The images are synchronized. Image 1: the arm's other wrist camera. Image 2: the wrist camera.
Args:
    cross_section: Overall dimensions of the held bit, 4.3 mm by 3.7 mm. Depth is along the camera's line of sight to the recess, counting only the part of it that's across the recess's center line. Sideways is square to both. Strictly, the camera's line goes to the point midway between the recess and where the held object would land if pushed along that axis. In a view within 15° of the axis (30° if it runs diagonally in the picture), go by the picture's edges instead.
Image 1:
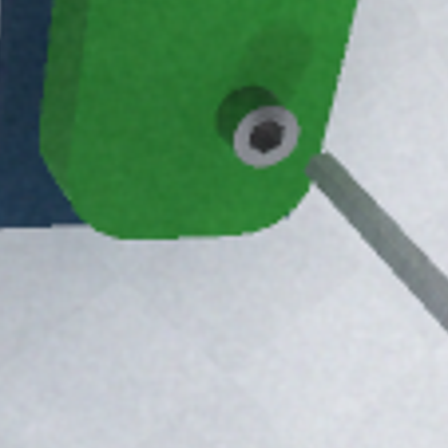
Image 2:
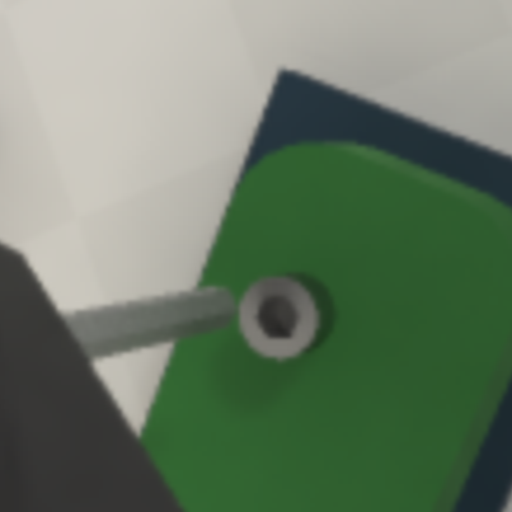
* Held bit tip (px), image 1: (320, 166)
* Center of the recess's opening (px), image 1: (266, 136)
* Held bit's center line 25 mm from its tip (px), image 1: (430, 286)
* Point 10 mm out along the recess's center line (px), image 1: (305, 180)
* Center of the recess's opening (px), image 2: (277, 317)
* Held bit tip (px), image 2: (218, 307)
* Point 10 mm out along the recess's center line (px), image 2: (237, 327)
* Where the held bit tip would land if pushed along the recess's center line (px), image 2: (246, 301)
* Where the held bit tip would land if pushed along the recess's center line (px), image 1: (294, 137)
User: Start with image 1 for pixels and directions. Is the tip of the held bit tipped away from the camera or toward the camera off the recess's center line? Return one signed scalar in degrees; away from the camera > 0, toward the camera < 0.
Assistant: 0
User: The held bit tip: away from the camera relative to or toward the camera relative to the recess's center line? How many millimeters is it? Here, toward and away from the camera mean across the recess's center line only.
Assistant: Away, 2.7 mm
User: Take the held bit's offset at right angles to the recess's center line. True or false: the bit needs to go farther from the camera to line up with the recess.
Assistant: False
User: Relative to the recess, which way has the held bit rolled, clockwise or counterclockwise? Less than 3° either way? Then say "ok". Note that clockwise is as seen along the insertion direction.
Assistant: Clockwise
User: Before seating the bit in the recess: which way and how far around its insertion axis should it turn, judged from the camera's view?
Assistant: counterclockwise 12°
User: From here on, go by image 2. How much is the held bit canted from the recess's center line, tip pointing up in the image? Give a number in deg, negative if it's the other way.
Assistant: 0
